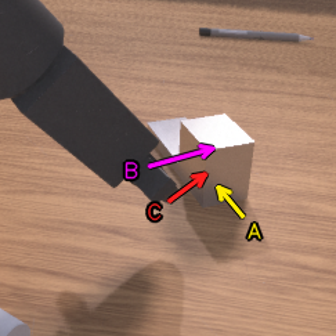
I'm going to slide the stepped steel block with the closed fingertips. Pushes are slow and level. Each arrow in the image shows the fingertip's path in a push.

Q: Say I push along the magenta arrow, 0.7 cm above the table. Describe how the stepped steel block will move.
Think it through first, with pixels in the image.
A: The push goes from (149, 166) to (212, 148).
In the image, it goes mostly right.
The center of mass is at (204, 155). Projected to the push's height, it's at (203, 166).
The push's line passes above the center of mass.
Pushing right, above the center of mass, turns it clockwise.
Answer: It slides, and turns clockwise by about 40° (seen from above).
